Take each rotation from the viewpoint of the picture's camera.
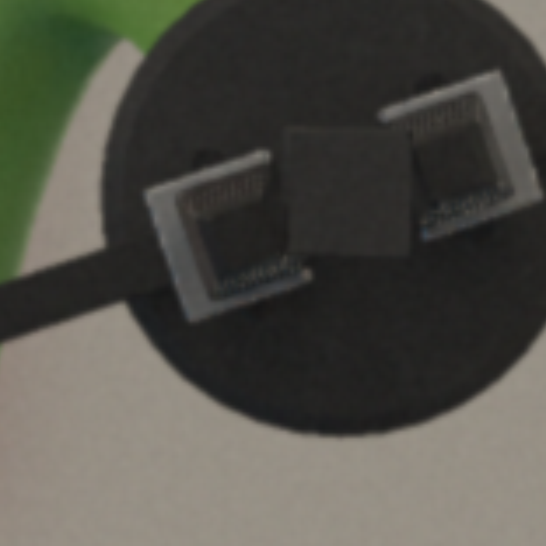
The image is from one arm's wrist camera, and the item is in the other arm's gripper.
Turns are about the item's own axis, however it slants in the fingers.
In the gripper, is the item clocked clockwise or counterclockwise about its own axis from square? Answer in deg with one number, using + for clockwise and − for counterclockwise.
19.9
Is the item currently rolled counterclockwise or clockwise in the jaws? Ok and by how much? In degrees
clockwise, 19.9 deg
